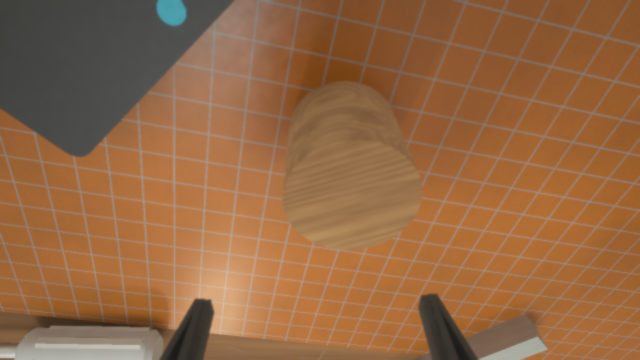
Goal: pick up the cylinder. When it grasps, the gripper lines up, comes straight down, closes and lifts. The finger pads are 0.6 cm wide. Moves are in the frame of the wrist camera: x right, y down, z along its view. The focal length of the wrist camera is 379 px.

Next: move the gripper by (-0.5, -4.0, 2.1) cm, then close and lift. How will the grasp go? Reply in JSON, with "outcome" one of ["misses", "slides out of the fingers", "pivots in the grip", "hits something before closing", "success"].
{"outcome": "hits something before closing"}

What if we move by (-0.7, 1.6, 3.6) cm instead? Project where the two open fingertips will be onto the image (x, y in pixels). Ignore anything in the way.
(221, 316) and (371, 313)

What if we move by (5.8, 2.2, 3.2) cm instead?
(409, 337) and (563, 334)
